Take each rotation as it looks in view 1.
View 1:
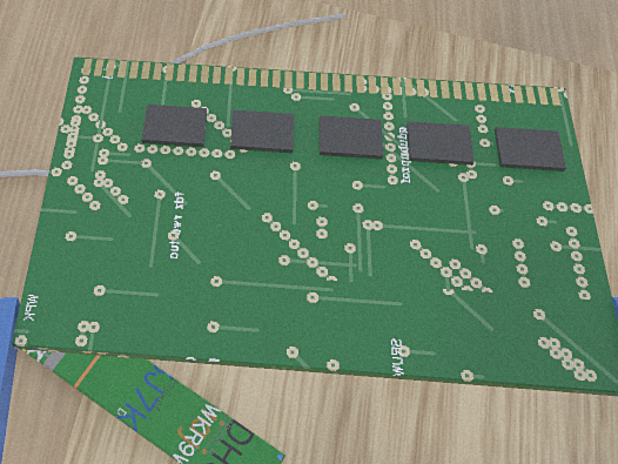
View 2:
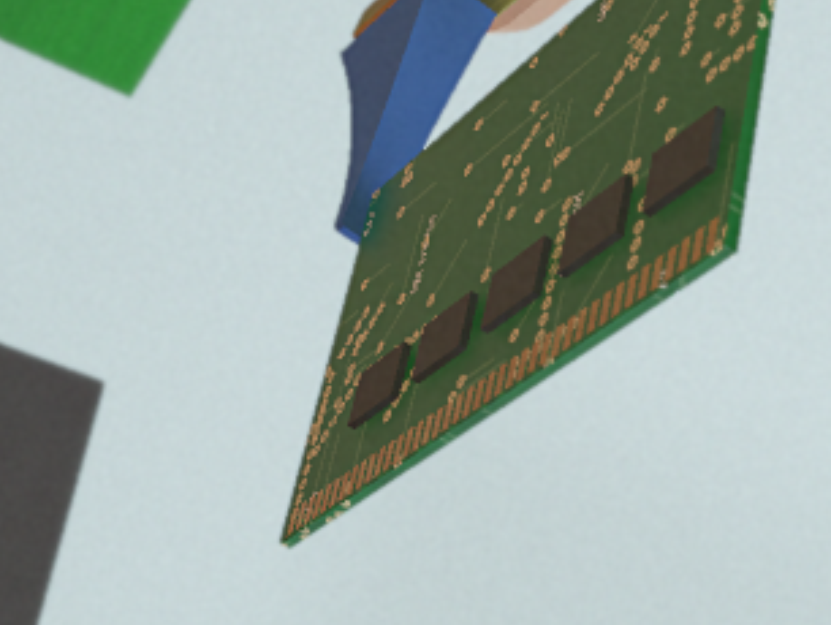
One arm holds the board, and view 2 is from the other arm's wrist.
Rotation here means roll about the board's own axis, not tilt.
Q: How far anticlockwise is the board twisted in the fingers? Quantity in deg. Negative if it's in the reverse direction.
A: 0

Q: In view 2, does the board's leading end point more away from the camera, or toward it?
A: toward

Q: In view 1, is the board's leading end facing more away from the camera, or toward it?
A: away
